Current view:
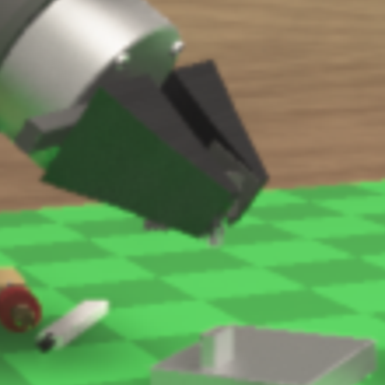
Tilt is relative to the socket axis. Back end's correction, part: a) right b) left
b

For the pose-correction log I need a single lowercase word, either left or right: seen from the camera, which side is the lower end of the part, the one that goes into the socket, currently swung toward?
left
